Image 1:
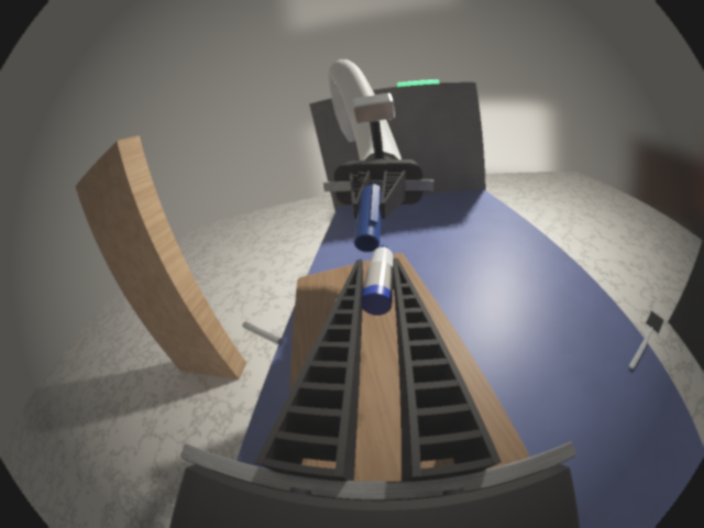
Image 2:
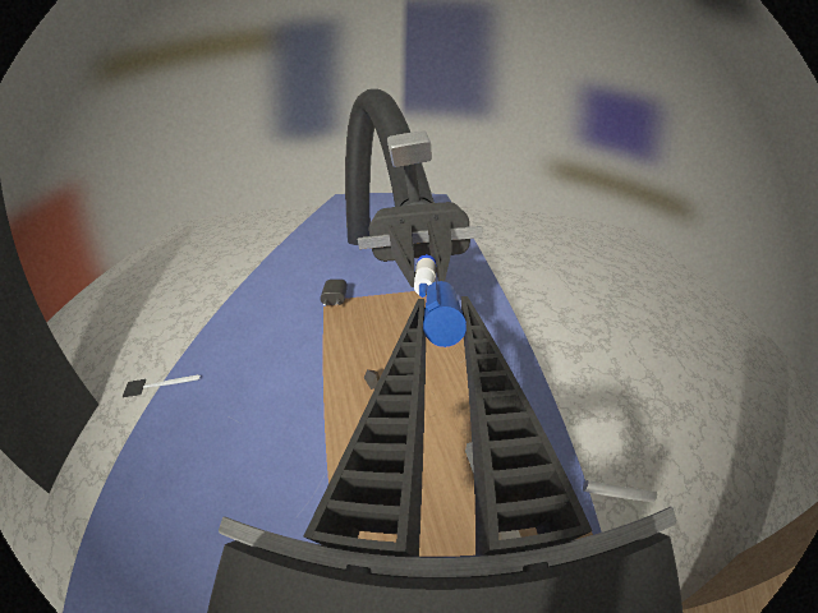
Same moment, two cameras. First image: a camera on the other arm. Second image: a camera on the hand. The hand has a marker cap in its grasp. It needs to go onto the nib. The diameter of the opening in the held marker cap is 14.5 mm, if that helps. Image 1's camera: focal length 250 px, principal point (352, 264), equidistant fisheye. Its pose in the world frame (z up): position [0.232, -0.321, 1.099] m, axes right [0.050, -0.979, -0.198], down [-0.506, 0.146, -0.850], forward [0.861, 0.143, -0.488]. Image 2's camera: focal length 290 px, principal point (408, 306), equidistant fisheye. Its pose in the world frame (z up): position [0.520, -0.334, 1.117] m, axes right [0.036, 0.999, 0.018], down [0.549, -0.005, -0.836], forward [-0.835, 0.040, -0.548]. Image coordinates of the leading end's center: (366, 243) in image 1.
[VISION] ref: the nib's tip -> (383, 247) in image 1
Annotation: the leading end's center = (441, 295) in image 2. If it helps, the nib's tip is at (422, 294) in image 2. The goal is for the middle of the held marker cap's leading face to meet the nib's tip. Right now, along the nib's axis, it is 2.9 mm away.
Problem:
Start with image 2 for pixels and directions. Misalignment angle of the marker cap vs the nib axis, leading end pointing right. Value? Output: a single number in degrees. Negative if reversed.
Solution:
-0.7
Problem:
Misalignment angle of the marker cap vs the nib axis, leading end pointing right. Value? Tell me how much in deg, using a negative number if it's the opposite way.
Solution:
-0.7
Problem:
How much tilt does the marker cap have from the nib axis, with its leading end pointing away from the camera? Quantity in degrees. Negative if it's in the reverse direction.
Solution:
14.2
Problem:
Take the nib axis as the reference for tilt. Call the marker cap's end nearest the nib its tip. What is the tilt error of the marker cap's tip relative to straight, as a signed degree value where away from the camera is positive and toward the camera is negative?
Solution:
+14.2°
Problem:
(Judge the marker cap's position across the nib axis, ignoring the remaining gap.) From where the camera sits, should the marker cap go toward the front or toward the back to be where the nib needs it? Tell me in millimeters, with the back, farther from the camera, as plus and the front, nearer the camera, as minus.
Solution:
+1.8 mm
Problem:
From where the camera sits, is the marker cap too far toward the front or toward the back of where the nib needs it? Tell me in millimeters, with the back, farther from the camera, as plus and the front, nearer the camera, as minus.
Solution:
-1.8 mm
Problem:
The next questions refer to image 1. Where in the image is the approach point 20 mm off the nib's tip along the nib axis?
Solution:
(385, 232)
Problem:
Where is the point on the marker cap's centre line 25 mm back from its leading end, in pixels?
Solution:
(368, 219)
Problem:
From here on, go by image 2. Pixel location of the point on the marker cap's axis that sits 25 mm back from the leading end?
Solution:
(442, 306)
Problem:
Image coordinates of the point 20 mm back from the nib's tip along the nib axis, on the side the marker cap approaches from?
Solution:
(420, 311)
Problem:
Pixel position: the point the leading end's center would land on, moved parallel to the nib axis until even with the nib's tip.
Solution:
(441, 293)
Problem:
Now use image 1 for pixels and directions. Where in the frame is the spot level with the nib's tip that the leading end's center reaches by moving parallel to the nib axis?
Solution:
(366, 246)
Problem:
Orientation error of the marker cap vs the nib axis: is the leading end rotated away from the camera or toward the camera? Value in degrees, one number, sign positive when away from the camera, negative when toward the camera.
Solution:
13.2
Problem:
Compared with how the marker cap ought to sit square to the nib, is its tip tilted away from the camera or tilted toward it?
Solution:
Away from the camera
